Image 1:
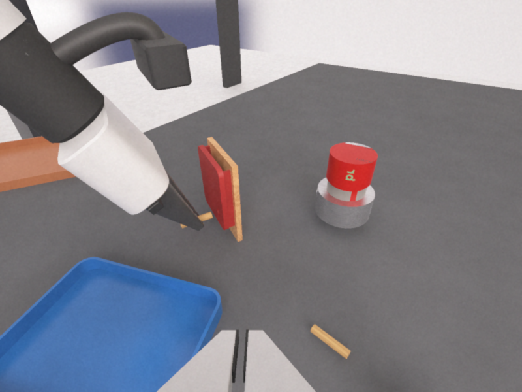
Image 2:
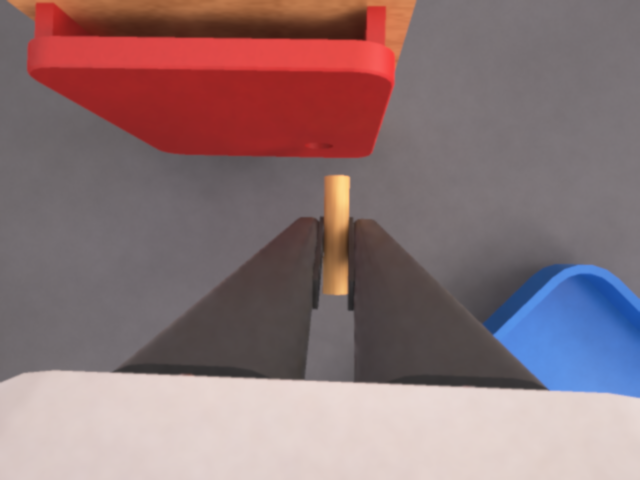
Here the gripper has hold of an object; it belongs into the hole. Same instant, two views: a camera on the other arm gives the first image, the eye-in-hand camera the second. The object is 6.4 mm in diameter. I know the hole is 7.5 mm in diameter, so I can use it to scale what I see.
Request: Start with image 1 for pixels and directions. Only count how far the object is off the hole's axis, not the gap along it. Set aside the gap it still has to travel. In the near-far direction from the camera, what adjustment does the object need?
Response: Move it farther from the camera.
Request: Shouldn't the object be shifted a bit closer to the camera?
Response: No
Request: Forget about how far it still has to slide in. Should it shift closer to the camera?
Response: No
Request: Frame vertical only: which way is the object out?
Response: Toward the bottom
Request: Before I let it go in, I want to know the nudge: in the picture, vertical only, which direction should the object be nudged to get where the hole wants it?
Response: Up
